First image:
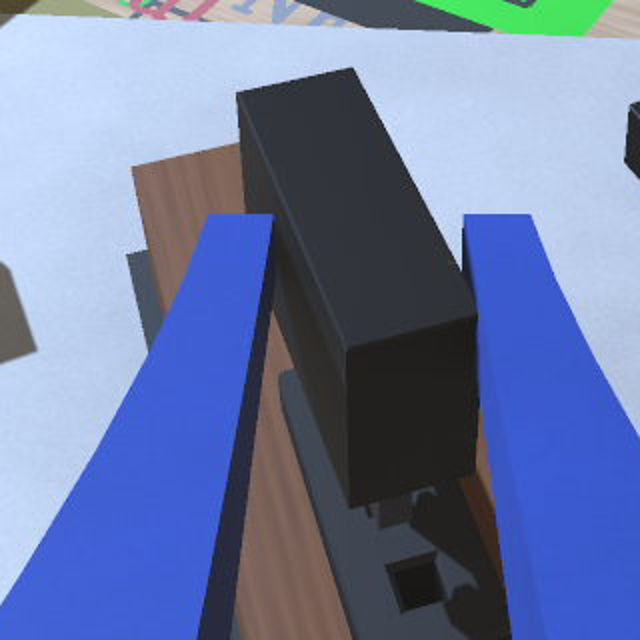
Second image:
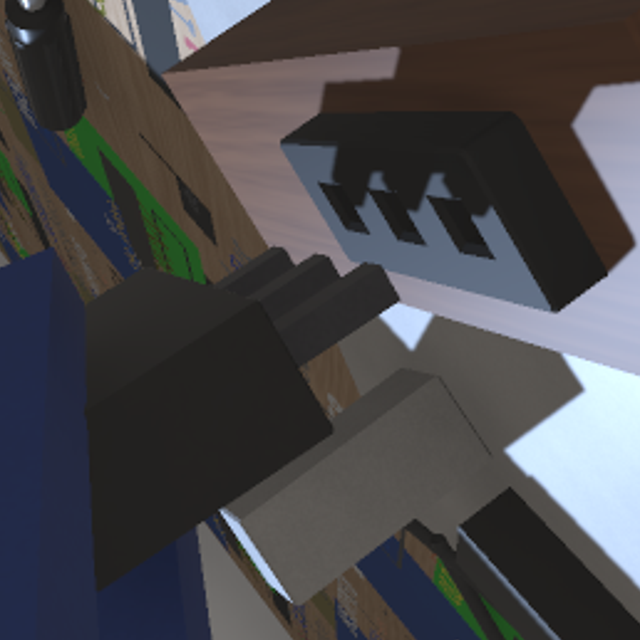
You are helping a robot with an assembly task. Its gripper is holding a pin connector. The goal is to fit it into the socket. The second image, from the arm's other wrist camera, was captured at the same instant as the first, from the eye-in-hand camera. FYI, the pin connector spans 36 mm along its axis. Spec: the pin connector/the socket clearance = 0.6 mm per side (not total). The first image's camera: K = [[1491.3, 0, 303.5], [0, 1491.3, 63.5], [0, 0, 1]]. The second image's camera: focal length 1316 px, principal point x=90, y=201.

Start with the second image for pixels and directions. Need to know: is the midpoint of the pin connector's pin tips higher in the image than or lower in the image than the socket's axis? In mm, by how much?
lower, 0.5 mm
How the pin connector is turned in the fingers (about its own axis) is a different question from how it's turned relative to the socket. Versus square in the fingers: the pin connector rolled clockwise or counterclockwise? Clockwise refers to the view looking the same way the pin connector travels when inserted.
counterclockwise
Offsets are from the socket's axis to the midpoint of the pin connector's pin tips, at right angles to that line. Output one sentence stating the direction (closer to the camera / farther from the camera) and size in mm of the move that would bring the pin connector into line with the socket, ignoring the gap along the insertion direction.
Move it 5.3 mm closer to the camera.
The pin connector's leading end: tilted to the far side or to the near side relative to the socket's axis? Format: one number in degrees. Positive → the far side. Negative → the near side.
+0.7
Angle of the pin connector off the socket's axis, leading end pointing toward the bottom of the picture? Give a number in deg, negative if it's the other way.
+2.3
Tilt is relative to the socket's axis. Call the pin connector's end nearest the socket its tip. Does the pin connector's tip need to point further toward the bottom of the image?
No
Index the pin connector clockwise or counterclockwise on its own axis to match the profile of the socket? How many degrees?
clockwise, 2.5°
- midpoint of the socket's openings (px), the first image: x=387, y=489
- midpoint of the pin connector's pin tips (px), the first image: x=353, y=423
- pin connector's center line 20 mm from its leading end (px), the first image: x=351, y=302
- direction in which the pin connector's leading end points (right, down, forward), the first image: [0.03, 0.78, 0.63]
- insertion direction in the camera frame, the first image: [0.07, 0.77, 0.64]
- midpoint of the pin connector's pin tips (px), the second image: x=330, y=270
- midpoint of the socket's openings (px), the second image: x=396, y=216
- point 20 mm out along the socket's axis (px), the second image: x=225, y=338
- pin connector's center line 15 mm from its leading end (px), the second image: x=203, y=353
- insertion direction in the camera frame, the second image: [0.82, -0.56, 0.15]
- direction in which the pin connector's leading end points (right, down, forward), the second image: [0.84, -0.52, 0.16]
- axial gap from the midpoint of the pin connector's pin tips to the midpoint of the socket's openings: 6.7 mm
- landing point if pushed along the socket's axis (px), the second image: x=385, y=231
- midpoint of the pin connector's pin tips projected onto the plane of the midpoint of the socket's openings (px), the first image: x=356, y=459
